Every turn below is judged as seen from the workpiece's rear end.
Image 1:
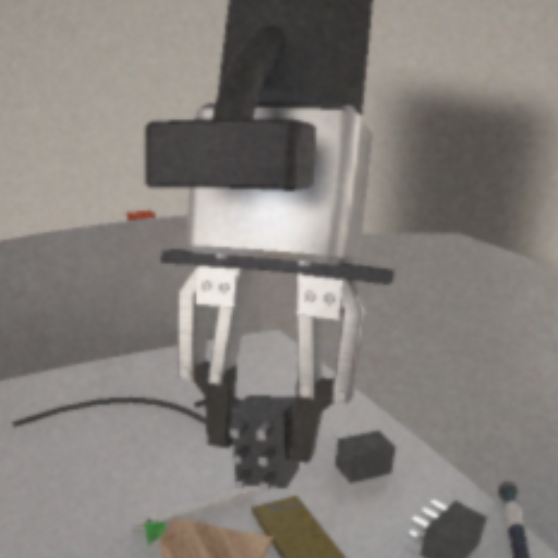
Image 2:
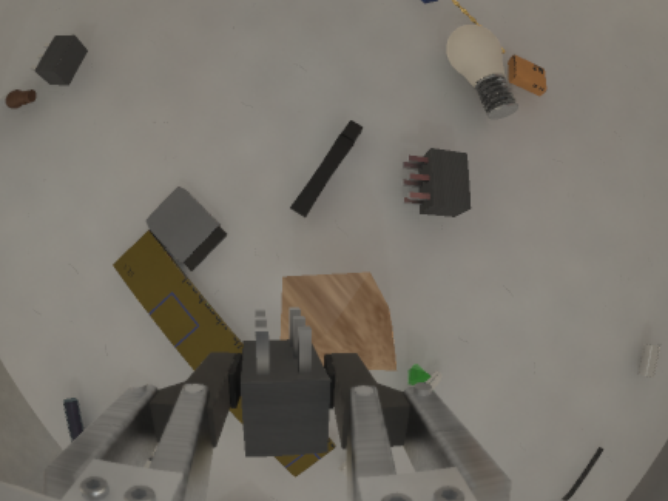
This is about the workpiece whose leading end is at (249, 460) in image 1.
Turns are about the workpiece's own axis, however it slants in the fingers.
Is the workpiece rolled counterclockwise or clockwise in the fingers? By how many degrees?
7 degrees clockwise

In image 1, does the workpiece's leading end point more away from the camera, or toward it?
toward
